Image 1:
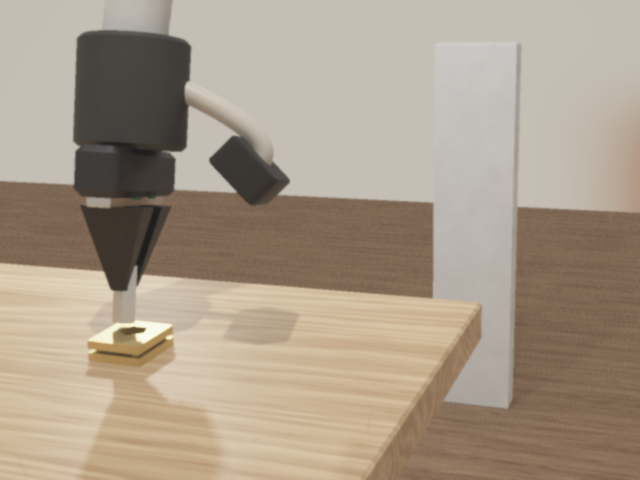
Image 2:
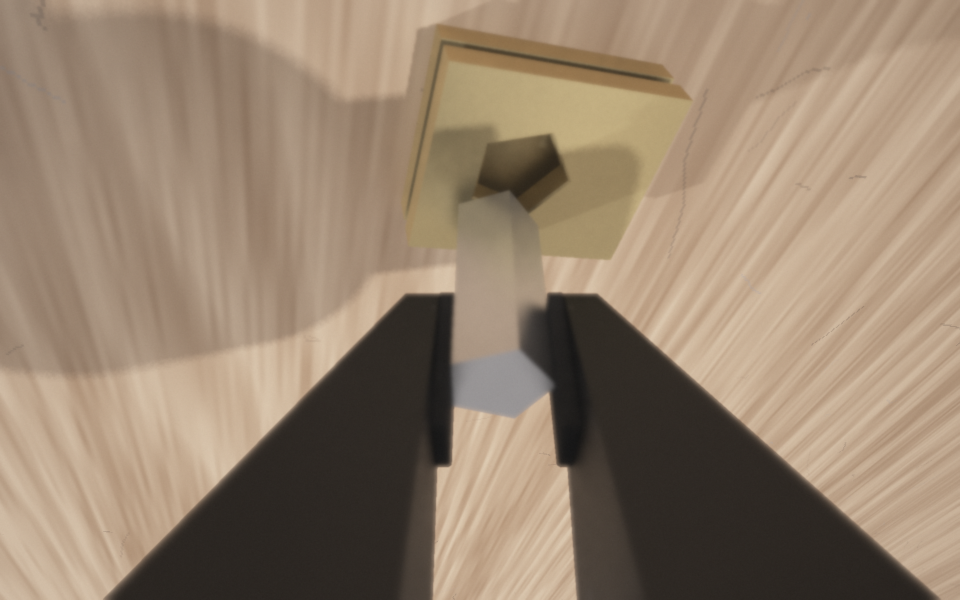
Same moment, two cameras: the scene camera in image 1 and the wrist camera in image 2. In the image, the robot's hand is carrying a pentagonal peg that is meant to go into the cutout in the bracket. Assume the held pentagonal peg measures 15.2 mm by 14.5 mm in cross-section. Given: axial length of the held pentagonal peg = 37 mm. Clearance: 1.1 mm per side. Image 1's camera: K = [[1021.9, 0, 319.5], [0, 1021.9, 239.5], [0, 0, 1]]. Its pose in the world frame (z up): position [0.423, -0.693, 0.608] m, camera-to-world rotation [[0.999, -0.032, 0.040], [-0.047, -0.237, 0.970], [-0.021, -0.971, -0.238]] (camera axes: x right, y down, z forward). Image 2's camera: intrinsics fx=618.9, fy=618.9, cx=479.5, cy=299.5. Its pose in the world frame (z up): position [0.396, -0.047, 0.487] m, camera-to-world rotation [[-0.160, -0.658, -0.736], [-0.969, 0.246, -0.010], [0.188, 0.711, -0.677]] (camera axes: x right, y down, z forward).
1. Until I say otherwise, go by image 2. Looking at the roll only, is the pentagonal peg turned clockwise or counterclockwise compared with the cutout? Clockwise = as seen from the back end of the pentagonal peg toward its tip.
counterclockwise
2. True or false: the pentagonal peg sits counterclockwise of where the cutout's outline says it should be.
True.
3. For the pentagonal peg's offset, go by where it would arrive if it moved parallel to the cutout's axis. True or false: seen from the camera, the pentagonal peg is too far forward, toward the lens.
False
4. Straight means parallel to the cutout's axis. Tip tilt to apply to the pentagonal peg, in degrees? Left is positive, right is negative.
+9°
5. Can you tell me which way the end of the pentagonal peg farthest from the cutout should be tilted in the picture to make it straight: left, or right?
Right
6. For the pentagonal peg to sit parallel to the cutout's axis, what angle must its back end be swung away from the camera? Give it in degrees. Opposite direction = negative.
+6
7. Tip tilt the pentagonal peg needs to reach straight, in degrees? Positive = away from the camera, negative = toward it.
-6°
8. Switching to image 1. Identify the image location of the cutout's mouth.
(133, 330)
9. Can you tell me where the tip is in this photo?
(124, 322)
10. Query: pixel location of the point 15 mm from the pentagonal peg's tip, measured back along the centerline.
(125, 299)
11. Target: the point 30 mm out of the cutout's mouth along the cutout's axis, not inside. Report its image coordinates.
(130, 285)
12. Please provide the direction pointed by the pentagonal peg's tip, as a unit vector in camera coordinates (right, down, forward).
[-0.05, 1.00, 0.06]
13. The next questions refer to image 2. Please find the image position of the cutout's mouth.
(521, 176)
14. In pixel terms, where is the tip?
(494, 225)
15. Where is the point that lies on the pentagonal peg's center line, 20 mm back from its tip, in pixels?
(496, 300)
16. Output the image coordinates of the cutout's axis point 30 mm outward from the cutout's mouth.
(569, 294)
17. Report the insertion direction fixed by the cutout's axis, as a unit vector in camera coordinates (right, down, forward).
[-0.19, -0.71, 0.68]
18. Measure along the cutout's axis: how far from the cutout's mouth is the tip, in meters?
0.0035 m
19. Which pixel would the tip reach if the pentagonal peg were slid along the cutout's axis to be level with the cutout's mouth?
(490, 213)
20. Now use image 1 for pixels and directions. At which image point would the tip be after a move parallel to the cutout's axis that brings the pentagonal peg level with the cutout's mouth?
(124, 327)
